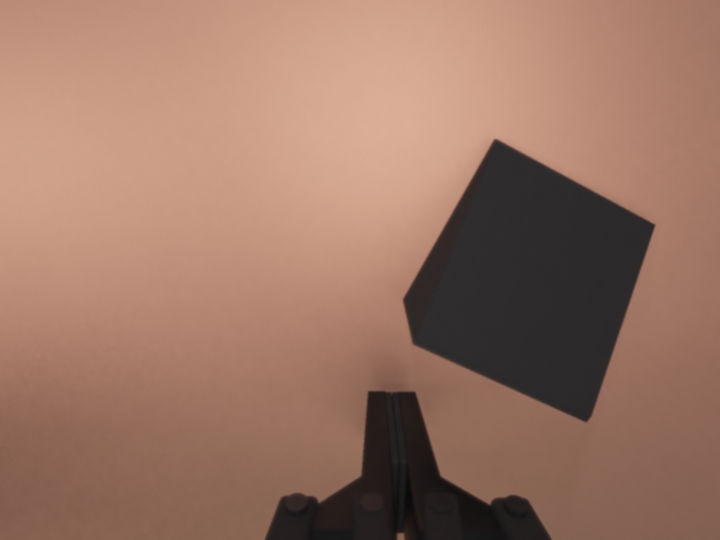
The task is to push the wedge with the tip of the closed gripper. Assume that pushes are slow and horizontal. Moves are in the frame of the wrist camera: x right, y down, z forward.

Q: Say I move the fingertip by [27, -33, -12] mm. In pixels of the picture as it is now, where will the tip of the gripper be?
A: [491, 315]

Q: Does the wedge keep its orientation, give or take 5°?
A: Yes

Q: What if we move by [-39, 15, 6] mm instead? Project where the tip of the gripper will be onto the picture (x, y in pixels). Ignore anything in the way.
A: [263, 465]
